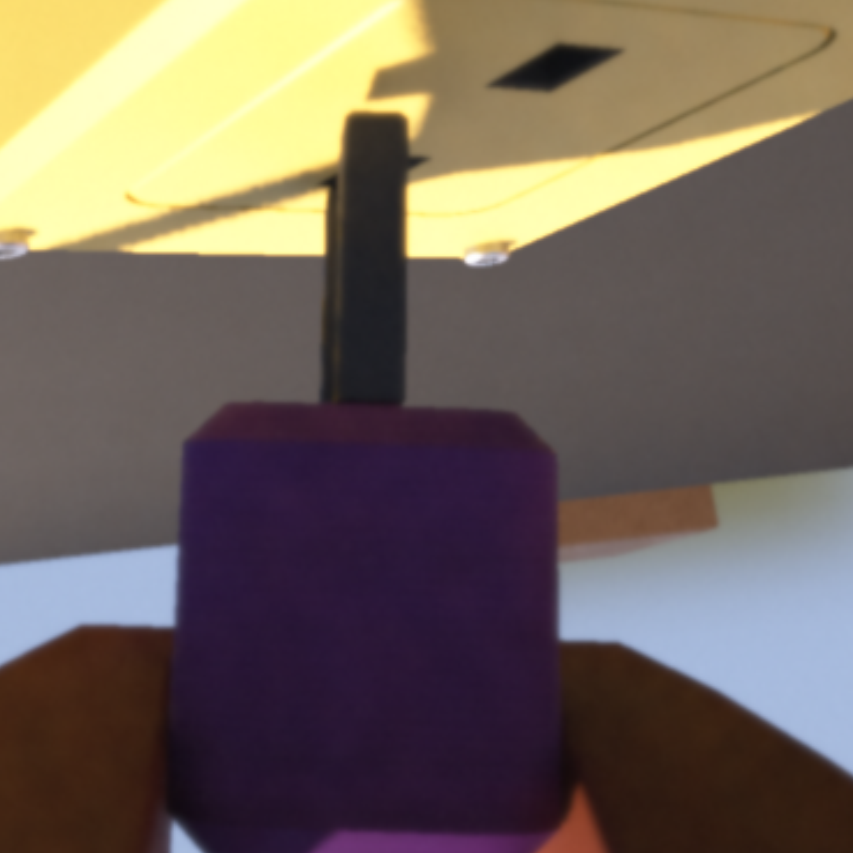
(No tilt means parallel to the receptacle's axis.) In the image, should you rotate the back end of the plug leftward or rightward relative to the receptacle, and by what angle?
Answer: Rightward, 9°
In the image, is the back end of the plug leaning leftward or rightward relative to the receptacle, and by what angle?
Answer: Leftward, 9°
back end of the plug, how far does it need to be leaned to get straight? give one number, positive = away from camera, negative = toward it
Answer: -3°
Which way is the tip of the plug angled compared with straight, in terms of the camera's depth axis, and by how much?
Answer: Toward the camera, 3°
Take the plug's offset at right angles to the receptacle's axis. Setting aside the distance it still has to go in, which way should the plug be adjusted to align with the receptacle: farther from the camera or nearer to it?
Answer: Nearer
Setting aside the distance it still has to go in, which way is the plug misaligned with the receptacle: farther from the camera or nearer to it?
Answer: Farther
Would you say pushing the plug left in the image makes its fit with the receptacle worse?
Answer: Yes
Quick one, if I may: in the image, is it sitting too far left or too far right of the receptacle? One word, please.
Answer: left
